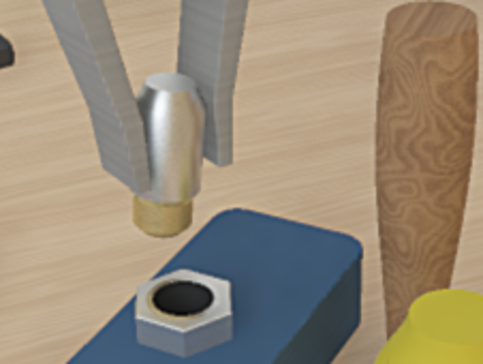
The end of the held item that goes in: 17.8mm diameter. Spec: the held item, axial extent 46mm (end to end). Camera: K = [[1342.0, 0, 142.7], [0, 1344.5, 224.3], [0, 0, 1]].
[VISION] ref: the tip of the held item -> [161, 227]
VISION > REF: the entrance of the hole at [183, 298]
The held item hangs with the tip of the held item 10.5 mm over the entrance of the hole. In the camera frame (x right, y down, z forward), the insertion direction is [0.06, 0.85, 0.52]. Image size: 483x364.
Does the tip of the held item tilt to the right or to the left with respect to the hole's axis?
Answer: Left

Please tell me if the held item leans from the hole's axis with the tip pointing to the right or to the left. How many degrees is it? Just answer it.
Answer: 6° left

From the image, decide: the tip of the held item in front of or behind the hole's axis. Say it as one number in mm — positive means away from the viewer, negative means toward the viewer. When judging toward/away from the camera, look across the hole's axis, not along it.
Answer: 21.8

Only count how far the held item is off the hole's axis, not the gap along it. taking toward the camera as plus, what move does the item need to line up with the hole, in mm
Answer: +21.8 mm

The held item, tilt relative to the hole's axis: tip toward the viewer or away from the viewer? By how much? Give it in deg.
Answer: 3° toward
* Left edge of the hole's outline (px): [151, 300]
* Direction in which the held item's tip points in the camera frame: [-0.05, 0.88, 0.48]
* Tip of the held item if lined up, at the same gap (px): [181, 267]
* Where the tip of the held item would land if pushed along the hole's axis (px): [163, 257]
